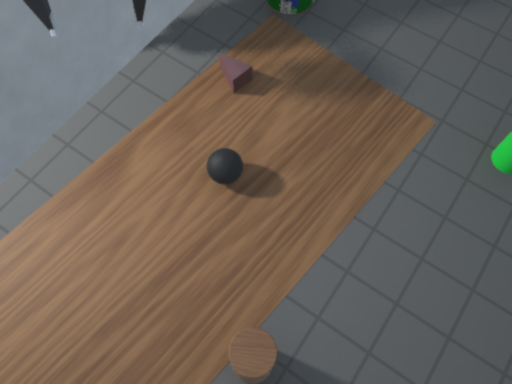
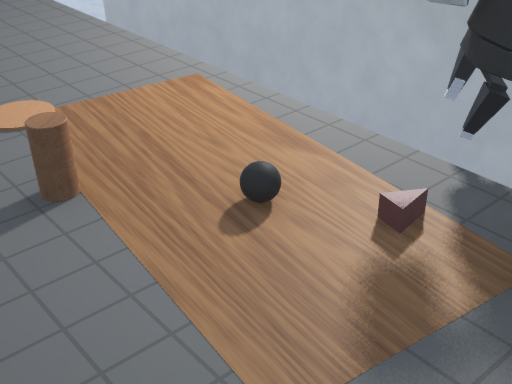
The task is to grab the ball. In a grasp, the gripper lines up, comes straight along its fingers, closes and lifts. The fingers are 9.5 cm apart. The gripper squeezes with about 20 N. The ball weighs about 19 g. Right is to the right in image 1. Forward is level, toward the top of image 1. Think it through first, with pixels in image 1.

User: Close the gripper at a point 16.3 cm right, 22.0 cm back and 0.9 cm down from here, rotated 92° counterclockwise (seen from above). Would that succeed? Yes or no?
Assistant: Open fingertips: [222, 158] and [236, 241]
Their height above the table: 2.6 cm
Way in: a finger hits the ball at [218, 153].
Answer: No
